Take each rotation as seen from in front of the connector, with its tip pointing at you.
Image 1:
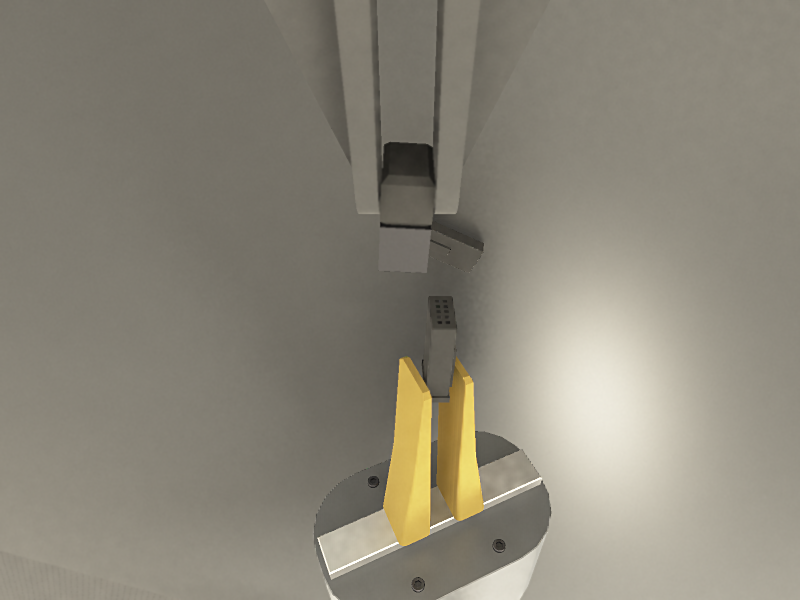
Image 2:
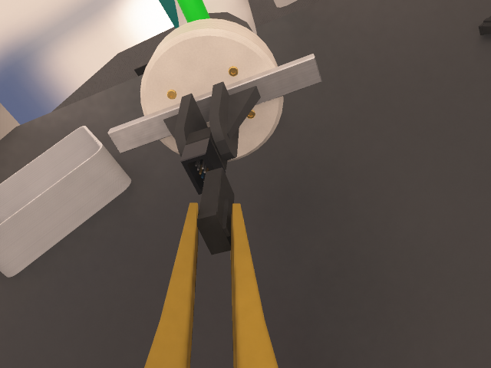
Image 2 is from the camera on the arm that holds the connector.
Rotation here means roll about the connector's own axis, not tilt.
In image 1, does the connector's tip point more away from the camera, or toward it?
Toward
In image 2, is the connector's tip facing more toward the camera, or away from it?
Away
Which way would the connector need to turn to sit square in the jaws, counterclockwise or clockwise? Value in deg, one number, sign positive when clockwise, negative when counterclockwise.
-22
